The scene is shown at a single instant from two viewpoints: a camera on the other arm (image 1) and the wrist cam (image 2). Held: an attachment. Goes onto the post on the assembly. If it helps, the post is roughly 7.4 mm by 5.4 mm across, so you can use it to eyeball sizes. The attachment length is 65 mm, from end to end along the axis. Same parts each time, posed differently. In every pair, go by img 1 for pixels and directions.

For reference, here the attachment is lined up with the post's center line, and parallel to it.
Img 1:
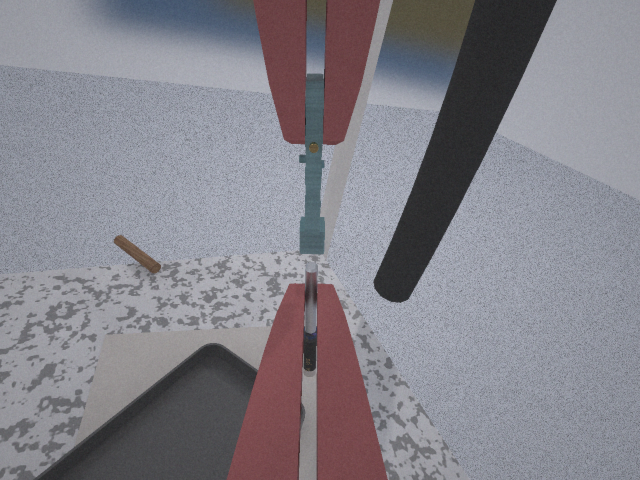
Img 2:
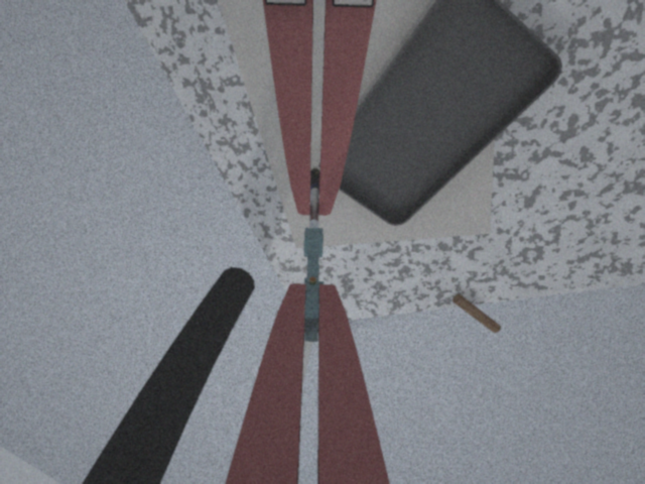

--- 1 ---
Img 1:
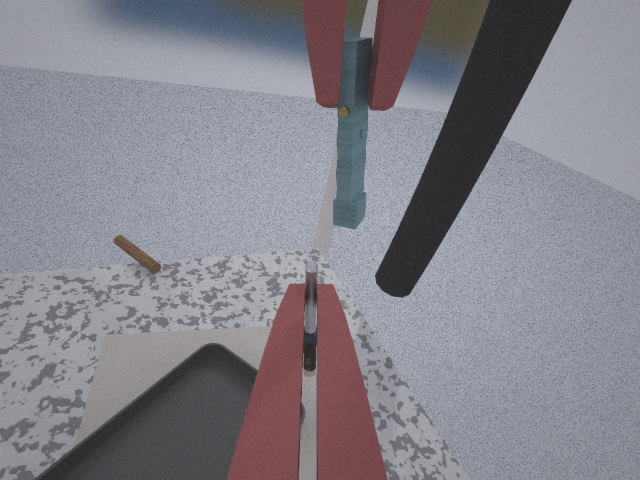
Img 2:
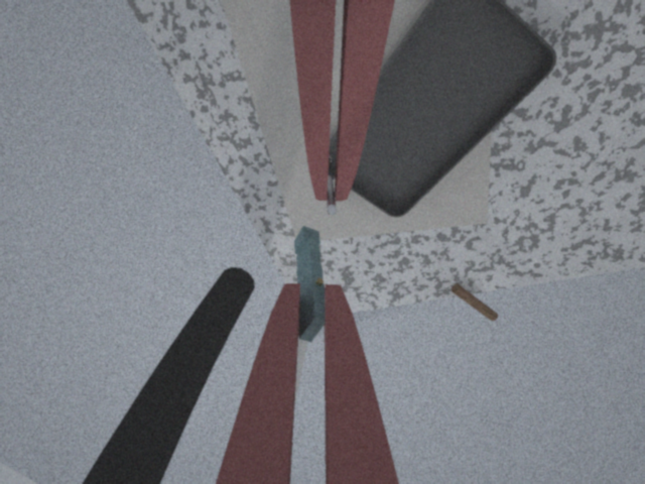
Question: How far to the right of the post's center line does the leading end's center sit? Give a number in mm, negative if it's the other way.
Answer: 14.7
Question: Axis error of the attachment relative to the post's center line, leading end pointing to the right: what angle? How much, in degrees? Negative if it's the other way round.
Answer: 2
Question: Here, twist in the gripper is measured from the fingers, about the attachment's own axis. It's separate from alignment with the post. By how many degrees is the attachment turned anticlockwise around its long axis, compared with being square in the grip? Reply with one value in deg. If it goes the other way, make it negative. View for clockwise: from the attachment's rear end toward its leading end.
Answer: -25
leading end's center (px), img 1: (349, 220)

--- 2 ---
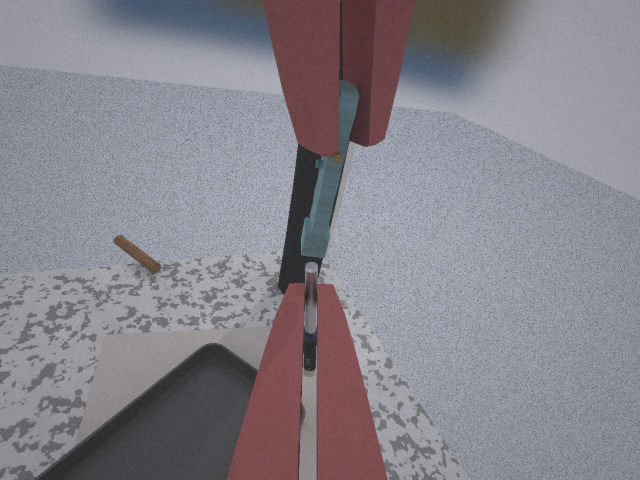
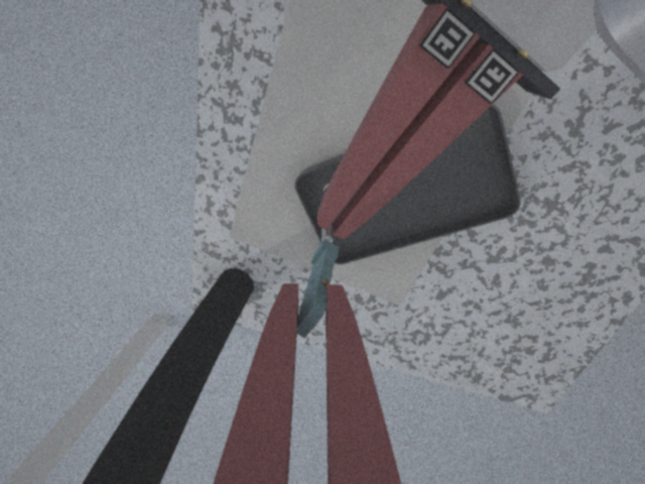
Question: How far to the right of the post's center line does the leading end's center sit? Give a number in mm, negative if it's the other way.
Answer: 0.3
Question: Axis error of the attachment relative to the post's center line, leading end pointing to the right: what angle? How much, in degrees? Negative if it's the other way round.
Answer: -9
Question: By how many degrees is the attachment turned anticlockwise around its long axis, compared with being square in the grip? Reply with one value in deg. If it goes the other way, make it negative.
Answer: -30
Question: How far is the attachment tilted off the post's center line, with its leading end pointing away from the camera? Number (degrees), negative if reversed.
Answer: 4
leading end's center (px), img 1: (312, 248)

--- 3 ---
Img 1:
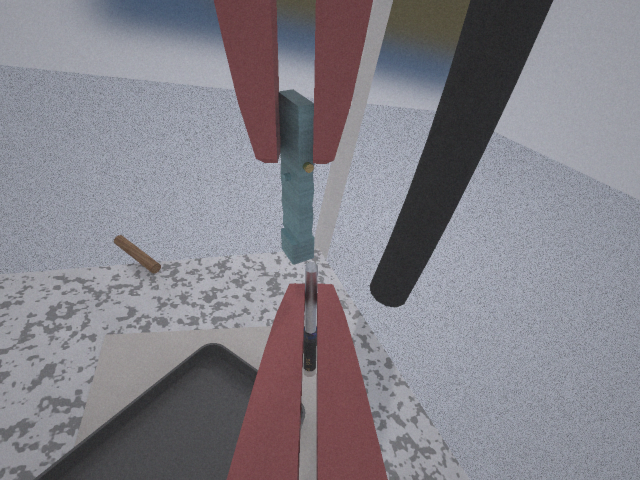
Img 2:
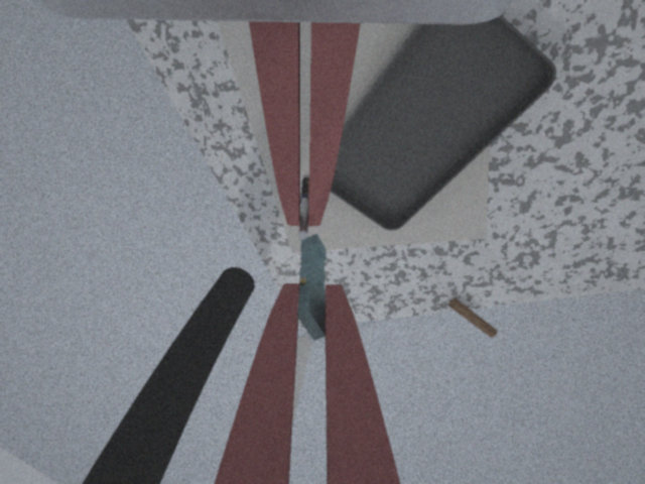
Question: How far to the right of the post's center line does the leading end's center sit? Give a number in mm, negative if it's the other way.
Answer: -6.0
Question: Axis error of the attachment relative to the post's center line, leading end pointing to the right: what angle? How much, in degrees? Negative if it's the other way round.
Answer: 0
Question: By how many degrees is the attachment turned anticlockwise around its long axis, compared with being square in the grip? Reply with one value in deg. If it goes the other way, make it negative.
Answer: 29
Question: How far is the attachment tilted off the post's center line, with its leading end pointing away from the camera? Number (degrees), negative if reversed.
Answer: 7
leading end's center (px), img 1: (297, 253)

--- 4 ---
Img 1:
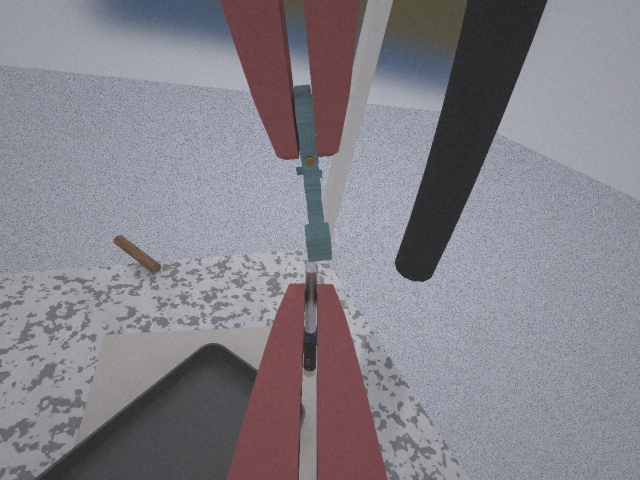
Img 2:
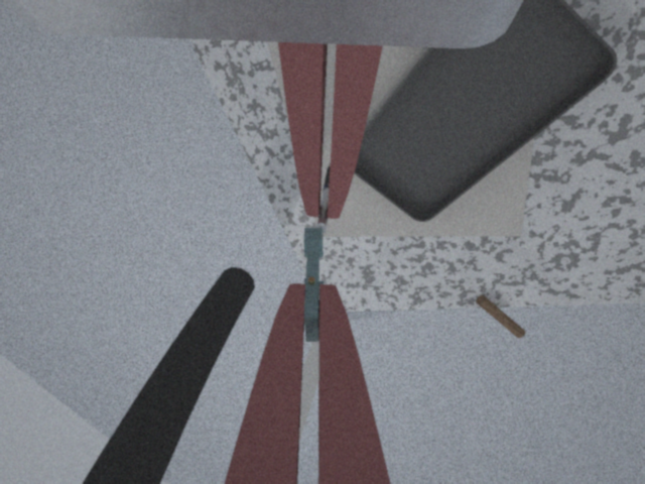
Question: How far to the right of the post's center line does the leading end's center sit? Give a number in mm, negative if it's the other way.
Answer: 3.2
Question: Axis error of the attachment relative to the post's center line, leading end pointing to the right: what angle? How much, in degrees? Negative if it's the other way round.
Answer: 6
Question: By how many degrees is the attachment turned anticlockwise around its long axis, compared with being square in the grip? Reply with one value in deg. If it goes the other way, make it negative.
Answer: 3
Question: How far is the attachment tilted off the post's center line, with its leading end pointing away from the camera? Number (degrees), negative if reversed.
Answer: 3
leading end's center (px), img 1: (319, 252)

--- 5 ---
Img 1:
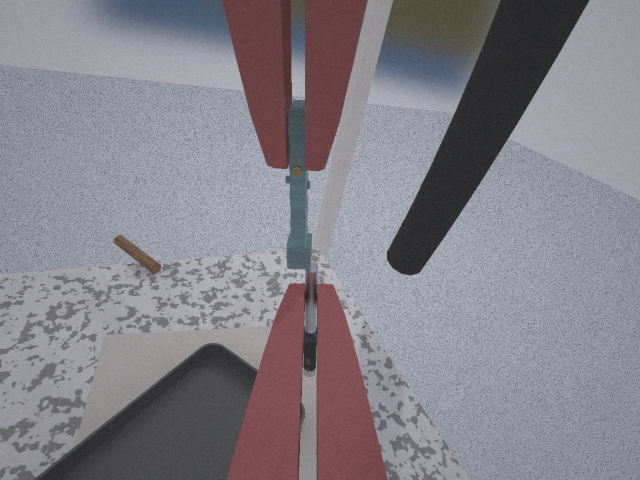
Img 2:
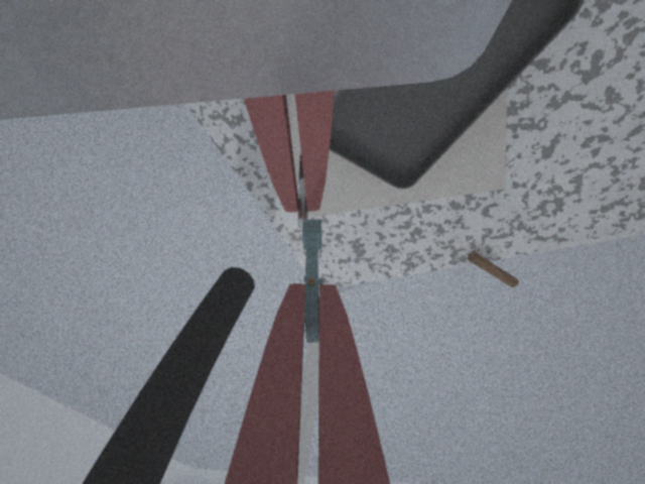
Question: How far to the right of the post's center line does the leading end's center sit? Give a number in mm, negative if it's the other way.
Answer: -5.1
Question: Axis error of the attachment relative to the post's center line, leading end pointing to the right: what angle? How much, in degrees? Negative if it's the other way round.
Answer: 0
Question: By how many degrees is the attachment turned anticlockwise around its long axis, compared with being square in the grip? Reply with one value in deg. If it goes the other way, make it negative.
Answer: 3
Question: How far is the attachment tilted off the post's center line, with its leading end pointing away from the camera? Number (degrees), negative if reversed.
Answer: 0
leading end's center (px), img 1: (299, 261)
